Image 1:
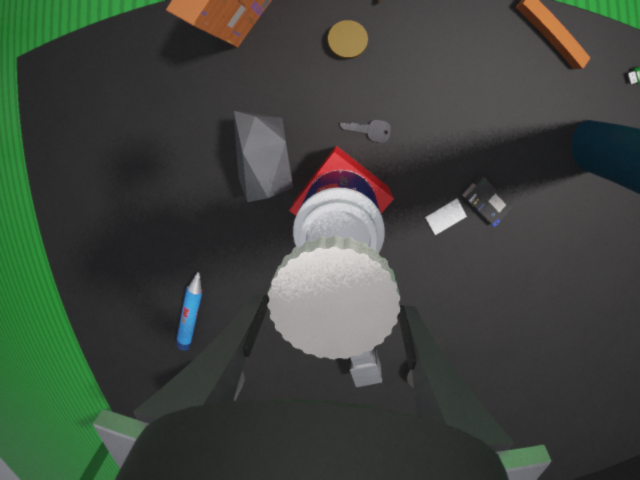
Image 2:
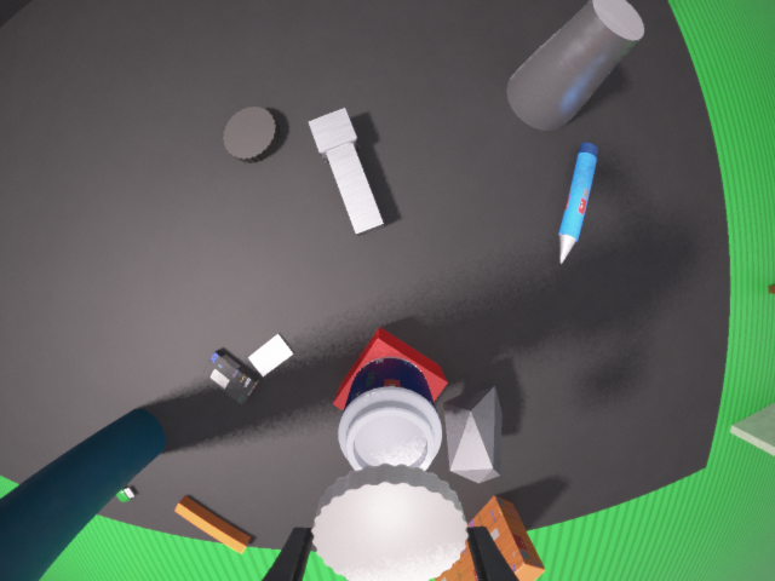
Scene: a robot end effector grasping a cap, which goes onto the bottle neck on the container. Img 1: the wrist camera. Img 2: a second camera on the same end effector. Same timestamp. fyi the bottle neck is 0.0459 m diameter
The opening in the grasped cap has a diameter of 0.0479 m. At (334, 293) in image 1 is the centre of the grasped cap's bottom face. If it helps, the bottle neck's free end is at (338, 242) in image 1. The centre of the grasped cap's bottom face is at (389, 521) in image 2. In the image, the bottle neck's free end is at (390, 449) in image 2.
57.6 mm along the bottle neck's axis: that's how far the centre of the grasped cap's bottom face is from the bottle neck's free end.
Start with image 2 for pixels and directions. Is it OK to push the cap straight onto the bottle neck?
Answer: Yes. It's lined up and straight, so slide it straight on.
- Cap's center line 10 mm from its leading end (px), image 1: (333, 306)
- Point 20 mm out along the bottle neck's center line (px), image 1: (336, 256)
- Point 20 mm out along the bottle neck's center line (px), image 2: (390, 469)
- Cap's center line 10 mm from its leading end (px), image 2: (390, 539)
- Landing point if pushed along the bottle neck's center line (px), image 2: (389, 448)
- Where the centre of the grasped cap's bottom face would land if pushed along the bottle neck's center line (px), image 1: (338, 242)
